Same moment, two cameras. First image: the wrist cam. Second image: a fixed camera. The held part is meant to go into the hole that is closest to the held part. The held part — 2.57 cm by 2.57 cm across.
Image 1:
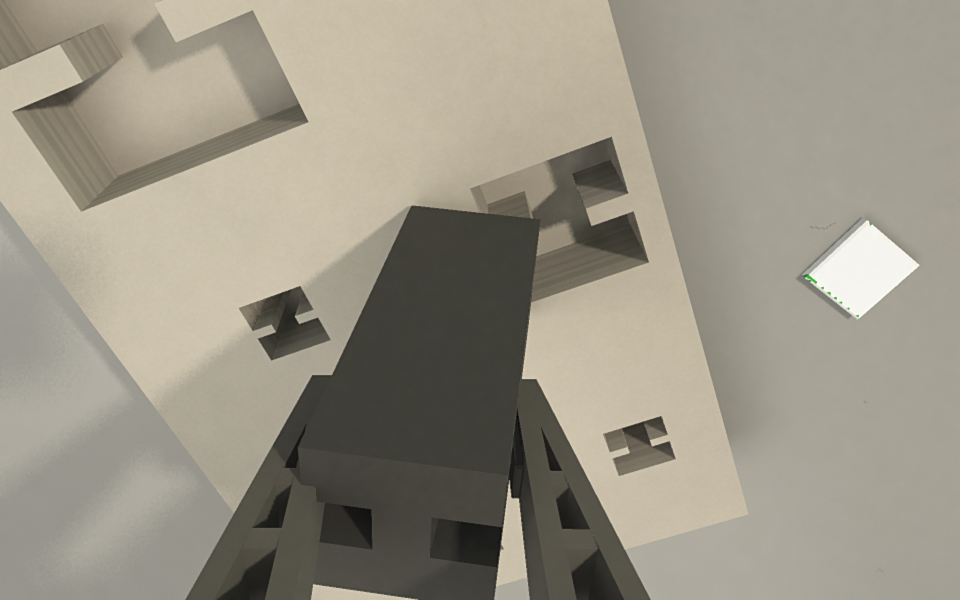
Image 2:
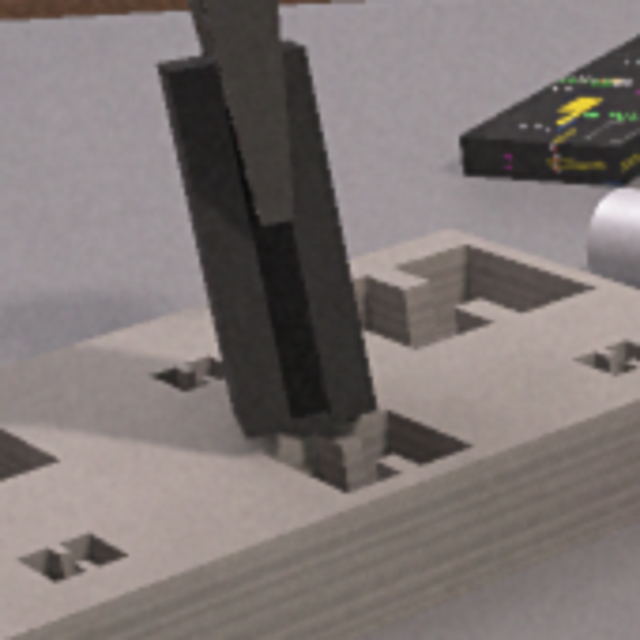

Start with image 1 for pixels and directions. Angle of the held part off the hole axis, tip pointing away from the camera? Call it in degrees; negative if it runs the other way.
0
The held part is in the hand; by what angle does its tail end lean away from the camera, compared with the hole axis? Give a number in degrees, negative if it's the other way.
0
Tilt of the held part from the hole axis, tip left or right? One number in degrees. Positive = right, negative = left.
9
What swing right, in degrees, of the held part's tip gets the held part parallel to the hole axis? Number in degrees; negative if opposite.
-9
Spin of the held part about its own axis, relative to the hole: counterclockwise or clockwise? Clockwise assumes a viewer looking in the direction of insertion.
clockwise
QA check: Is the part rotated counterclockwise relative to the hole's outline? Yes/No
No
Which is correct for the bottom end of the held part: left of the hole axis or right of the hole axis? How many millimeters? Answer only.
19.7 mm left
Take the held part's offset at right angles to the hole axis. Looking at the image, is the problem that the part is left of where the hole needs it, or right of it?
It's left of it.
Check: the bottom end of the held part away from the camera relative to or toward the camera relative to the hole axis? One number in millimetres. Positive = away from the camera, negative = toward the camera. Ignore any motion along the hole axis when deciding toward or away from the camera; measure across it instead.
4.4
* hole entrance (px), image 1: [562, 226]
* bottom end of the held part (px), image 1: [472, 268]
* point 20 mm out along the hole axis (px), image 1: [576, 272]
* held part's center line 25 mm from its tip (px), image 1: [453, 337]
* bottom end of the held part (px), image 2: [304, 412]
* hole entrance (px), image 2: [368, 449]
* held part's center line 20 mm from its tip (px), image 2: [283, 313]
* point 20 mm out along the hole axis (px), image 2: [354, 351]
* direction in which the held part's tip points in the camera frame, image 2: [0.15, 0.94, 0.30]
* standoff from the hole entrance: 2.7 mm
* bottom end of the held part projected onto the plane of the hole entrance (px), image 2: [306, 425]
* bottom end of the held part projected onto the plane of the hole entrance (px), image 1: [471, 262]
